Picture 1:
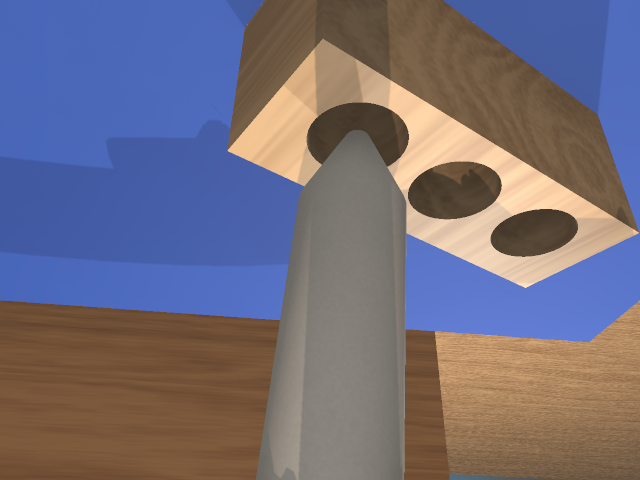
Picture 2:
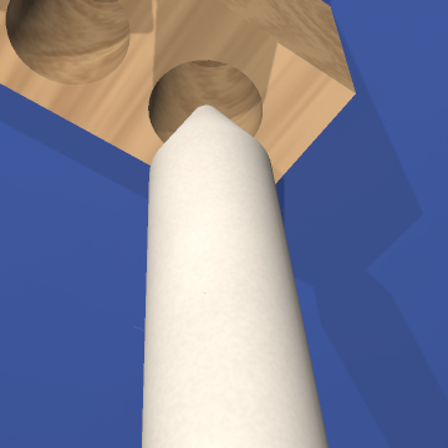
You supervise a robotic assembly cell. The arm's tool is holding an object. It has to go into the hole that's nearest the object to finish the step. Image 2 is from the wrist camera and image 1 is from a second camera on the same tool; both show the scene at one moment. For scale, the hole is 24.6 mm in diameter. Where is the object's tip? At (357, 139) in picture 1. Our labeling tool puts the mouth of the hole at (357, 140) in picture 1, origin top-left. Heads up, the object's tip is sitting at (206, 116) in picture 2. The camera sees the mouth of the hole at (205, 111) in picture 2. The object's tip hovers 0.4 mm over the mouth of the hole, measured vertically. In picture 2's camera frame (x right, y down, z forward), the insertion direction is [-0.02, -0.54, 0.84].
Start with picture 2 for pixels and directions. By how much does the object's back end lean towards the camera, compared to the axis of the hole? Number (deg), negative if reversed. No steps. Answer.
-1.9
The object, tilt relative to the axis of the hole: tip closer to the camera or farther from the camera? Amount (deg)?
1.9° closer
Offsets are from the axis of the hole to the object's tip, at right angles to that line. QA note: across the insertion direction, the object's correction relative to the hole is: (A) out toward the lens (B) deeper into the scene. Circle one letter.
A
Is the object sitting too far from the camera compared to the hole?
Yes
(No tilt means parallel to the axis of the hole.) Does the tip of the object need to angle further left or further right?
Further right
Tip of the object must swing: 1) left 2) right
2
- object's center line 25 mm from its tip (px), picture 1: (350, 220)
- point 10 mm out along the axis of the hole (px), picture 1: (358, 172)
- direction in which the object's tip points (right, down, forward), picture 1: [0.09, -0.80, 0.59]
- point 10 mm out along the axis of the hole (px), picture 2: (204, 136)
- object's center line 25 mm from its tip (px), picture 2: (212, 188)
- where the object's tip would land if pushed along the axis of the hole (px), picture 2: (206, 115)
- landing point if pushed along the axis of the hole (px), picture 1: (357, 137)
